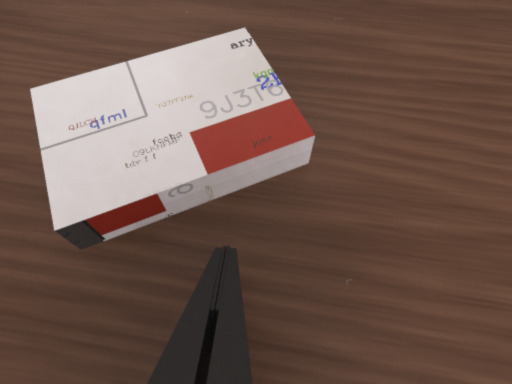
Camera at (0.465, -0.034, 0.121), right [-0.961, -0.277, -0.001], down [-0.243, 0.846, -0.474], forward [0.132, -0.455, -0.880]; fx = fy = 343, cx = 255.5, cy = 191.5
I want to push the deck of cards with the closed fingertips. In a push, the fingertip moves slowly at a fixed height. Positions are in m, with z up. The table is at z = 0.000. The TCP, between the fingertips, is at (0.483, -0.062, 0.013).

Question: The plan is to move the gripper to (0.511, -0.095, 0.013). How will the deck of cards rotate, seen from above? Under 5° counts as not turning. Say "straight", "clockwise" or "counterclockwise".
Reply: straight

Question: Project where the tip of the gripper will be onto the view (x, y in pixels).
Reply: (181, 161)

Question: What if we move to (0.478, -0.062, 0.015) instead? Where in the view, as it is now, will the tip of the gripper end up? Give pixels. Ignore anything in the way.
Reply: (241, 266)

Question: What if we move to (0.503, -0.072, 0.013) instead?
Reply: (179, 219)
